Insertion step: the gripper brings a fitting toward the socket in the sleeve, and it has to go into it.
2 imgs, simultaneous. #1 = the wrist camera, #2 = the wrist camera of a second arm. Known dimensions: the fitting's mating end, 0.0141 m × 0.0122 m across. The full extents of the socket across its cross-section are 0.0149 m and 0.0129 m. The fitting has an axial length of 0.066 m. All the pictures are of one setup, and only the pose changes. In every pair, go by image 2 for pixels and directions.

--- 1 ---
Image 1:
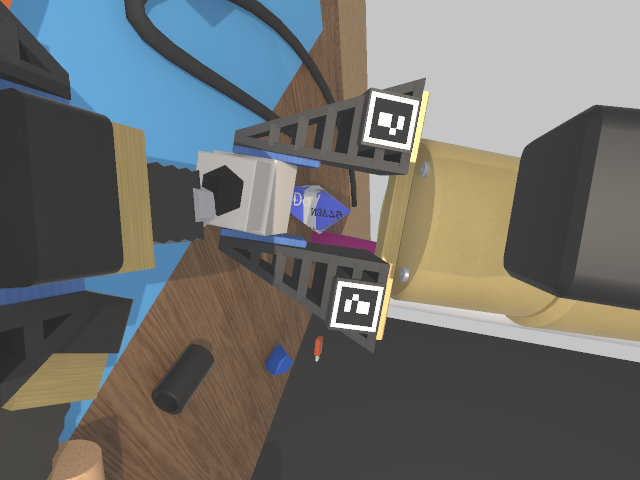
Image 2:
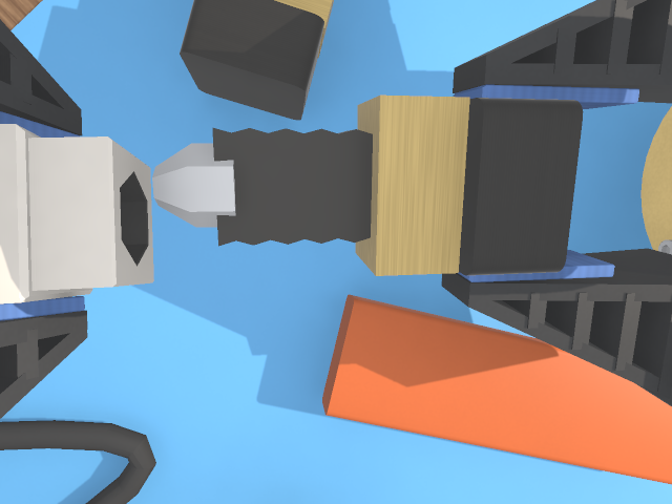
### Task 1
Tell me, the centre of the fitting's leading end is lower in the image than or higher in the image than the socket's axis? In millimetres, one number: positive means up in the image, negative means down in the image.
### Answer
5
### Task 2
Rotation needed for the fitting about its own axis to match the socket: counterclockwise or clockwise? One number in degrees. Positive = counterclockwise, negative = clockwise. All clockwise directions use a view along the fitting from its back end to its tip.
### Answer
-15

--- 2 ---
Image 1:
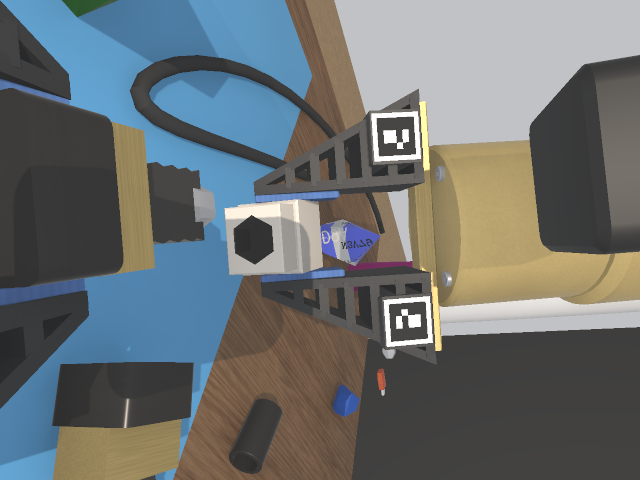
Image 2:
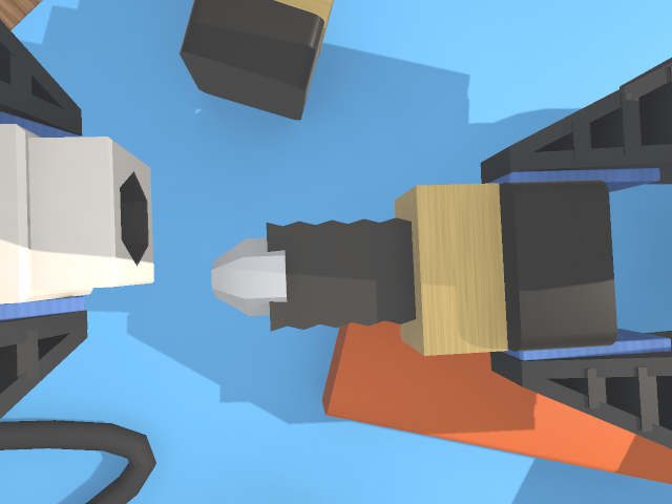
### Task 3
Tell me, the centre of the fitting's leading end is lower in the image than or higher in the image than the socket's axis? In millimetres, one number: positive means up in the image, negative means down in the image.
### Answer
-11
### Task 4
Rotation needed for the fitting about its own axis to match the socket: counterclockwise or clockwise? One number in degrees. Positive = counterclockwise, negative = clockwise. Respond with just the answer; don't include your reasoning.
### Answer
0

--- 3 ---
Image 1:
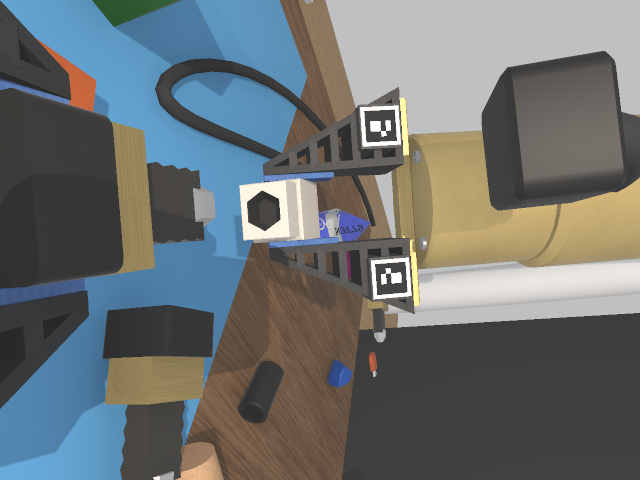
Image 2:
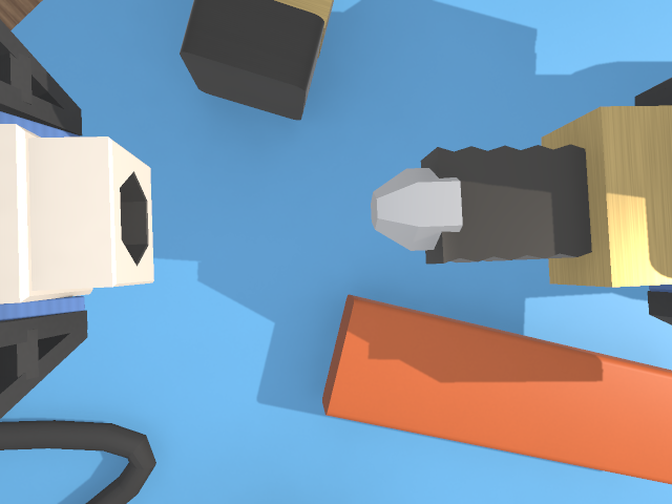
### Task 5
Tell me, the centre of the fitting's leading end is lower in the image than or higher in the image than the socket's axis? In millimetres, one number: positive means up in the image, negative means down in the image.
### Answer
0
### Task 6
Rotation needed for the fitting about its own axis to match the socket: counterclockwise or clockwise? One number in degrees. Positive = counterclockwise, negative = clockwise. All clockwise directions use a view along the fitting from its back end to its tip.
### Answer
0

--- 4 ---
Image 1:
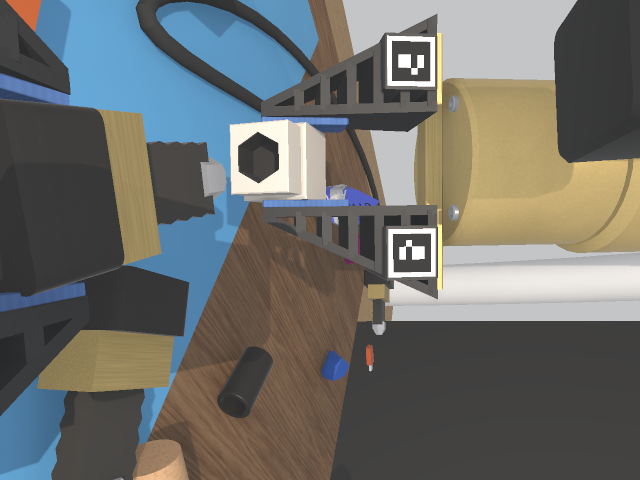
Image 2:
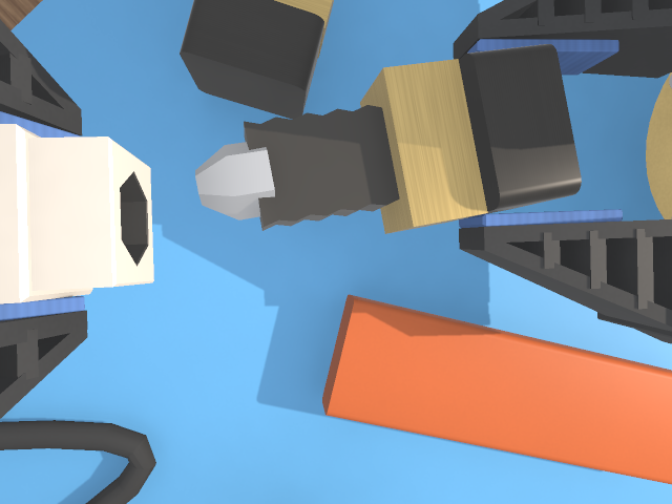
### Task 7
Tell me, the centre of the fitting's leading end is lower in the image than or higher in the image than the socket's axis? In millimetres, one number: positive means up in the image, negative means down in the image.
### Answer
5
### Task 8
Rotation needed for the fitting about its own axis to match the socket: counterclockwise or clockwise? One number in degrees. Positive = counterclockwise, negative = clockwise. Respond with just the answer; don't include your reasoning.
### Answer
-1

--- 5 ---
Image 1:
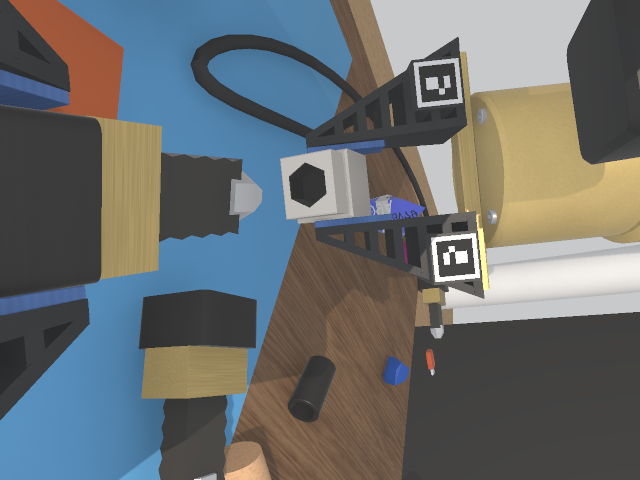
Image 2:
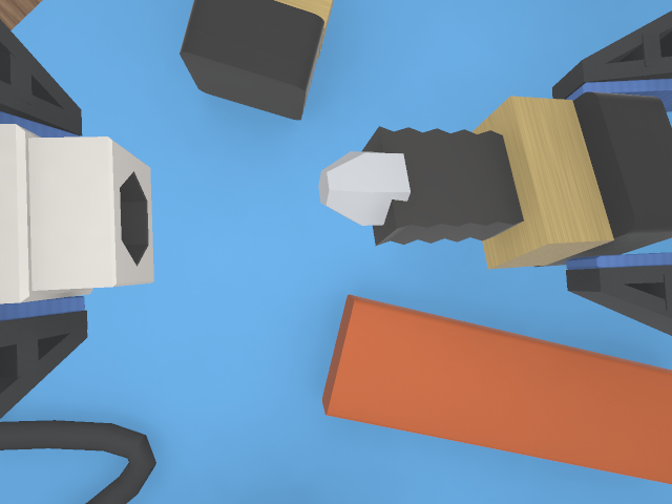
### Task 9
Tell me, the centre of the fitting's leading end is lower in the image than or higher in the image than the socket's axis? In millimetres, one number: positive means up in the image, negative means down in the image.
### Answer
4
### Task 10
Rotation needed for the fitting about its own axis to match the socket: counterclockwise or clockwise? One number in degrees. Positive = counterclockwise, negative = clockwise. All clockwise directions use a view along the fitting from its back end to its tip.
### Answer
14
